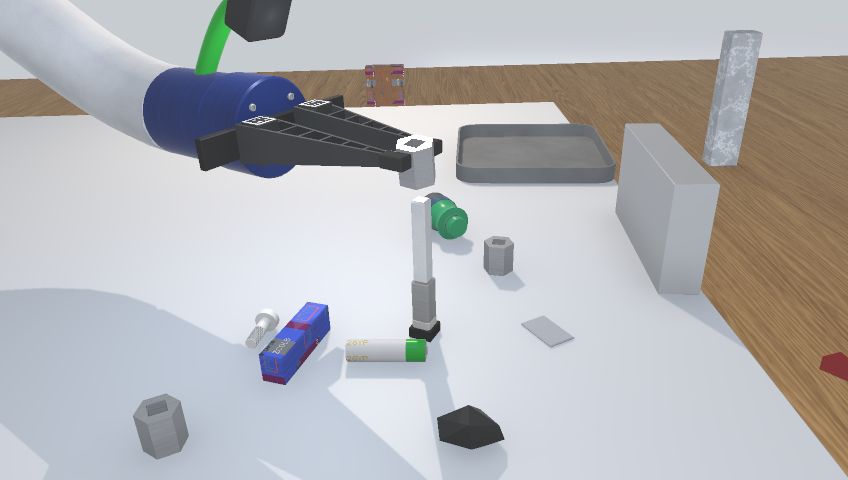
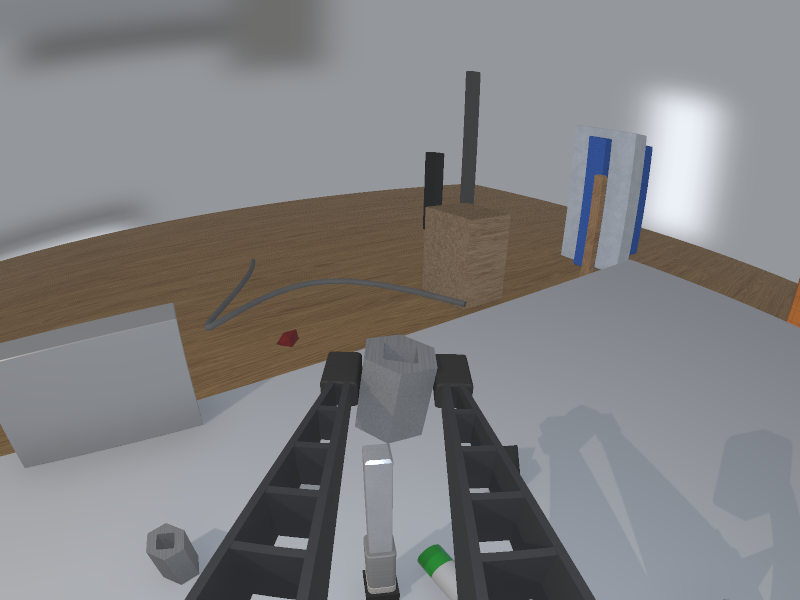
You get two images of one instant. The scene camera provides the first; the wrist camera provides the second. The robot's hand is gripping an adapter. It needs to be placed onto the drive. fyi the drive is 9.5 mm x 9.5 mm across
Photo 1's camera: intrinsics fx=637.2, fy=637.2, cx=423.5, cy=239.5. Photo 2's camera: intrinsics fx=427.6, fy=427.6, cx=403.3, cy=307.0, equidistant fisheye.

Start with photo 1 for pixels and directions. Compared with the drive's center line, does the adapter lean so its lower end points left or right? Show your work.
Lower end at (418, 180)
20 mm back along its center line: (415, 150)
If it were straight, that would be at (416, 148)
The difference has a component of 1.9 px left
At about 1.73 px/mm, that's 1.9 / 1.73 = 1.1 mm
Its tail end leans asin(1.1 / 20) = 3° that way, so its lower end points right
Answer: right
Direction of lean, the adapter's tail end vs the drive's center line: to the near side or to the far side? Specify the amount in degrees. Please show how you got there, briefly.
Lower end at (418, 180)
20 mm back along its center line: (415, 150)
If it were straight, that would be at (416, 148)
The difference has a component of 1.4 px to the near side
At about 0.54 px/mm, that's 1.4 / 0.54 = 2.6 mm
Its tail end leans asin(2.6 / 20) = 7° that way, so its lower end points to the far side
Answer: near side, 7°
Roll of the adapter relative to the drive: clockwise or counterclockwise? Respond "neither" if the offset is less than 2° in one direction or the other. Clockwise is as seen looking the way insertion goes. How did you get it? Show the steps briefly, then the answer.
Across its lower end, its midline runs from (403, 176) to (433, 184)
Matched to the drive, that would run from (401, 178) to (434, 183)
So it's rolled about 9° clockwise
Answer: clockwise
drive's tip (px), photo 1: (420, 199)
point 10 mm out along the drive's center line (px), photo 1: (420, 183)
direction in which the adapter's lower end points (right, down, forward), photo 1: [0.08, 0.83, 0.55]
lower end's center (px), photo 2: (388, 419)
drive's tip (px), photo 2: (377, 452)
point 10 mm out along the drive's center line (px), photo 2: (376, 429)
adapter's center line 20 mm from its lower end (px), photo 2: (398, 366)
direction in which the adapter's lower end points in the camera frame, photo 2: [-0.16, 0.91, 0.38]
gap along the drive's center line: 13.4 mm
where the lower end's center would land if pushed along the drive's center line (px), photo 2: (388, 450)
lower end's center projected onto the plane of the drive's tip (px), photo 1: (418, 201)
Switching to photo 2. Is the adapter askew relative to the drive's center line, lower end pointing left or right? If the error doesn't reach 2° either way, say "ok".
left
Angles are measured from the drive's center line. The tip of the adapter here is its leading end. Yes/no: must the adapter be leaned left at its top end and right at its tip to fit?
yes
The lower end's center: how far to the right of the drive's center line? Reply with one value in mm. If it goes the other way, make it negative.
3.7
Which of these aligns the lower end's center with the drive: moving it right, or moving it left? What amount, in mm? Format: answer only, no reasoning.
left, 3.7 mm
